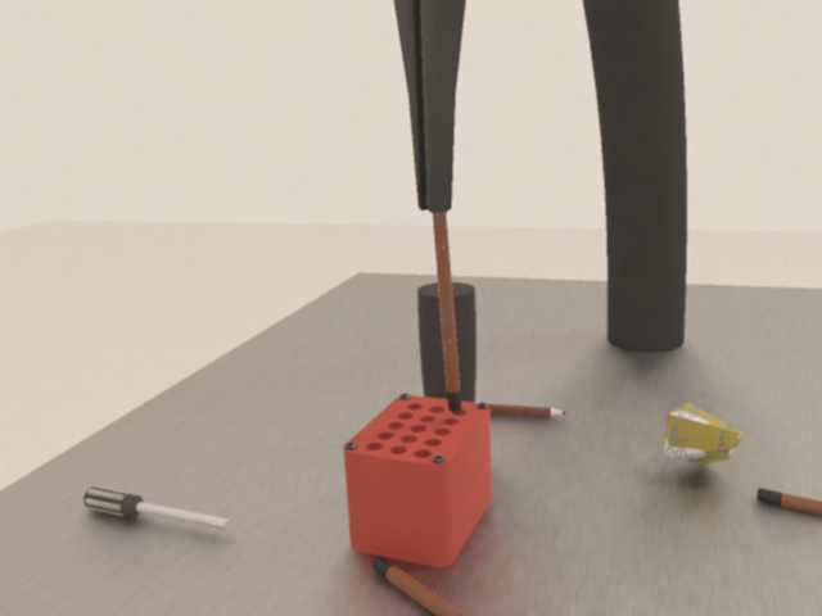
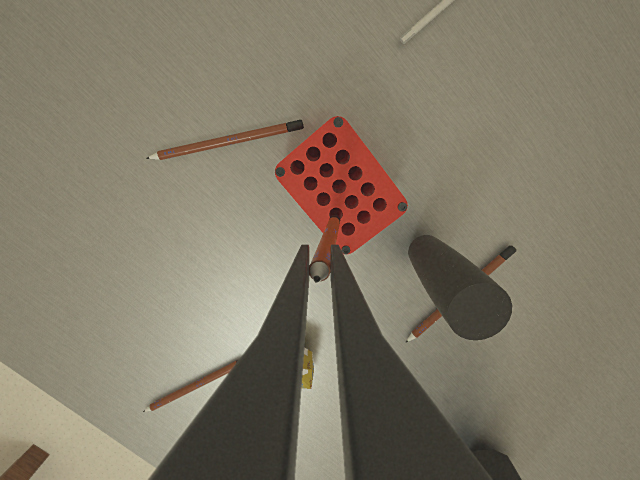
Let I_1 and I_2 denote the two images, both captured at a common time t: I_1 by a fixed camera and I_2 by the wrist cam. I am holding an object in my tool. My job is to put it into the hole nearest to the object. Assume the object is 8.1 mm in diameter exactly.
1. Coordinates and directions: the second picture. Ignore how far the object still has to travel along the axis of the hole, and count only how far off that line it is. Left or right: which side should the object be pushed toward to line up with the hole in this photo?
right

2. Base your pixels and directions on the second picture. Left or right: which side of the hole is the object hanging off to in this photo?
left

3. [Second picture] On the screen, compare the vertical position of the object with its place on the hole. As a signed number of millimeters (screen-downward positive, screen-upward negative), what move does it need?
-2.5 mm

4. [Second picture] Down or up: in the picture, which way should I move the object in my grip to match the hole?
up

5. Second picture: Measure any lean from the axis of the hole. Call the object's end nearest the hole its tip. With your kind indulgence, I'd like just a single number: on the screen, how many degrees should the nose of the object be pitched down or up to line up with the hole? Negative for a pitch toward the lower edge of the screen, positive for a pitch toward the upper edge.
+6°

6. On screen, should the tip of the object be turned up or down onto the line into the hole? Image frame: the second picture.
up

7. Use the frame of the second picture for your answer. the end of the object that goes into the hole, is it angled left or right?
right

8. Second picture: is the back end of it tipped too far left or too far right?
left
